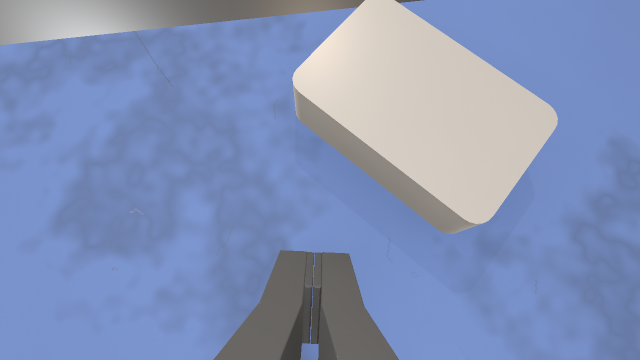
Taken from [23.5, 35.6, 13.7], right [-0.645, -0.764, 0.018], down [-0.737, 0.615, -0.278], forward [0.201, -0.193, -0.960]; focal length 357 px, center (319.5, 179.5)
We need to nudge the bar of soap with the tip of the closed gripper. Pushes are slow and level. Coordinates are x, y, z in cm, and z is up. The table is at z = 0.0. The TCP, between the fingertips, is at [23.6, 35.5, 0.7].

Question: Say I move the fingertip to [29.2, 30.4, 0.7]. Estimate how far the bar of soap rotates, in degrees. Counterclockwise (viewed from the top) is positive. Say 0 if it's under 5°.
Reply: -29
